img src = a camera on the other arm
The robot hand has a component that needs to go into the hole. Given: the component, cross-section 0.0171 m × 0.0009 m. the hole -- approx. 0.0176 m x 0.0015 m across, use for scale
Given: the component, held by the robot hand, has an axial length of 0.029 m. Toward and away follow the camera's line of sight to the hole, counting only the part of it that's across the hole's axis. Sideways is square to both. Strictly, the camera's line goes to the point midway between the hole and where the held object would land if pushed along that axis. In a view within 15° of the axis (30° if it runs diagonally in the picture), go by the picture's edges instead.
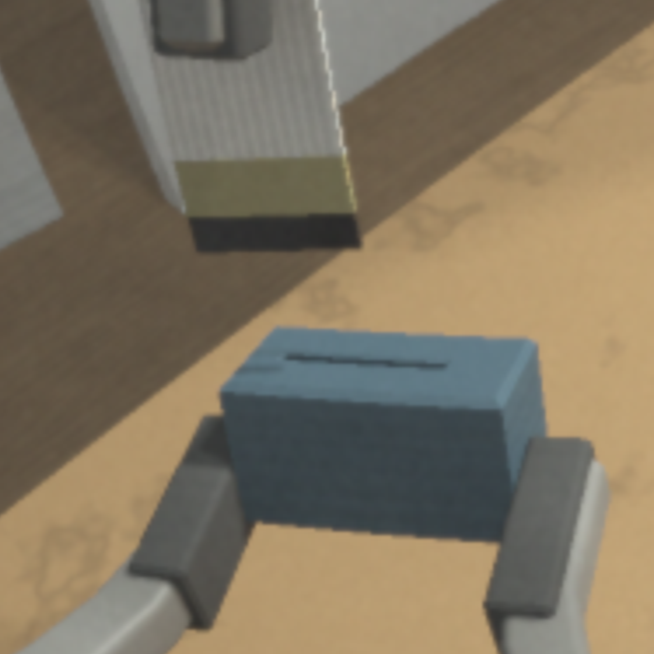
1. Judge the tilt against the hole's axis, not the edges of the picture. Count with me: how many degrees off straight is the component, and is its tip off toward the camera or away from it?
9 degrees, away from the camera.
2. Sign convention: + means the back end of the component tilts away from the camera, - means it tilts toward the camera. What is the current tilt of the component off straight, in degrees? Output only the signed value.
-9
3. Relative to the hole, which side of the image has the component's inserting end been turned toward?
Right
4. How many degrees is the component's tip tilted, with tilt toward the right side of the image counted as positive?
4°
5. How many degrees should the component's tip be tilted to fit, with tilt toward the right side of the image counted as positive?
-4°
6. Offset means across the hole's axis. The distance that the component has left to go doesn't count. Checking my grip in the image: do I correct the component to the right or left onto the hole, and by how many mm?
Right, 7 mm
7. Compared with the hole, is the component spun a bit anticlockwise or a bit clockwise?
anticlockwise
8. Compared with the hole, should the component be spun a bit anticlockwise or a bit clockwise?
clockwise
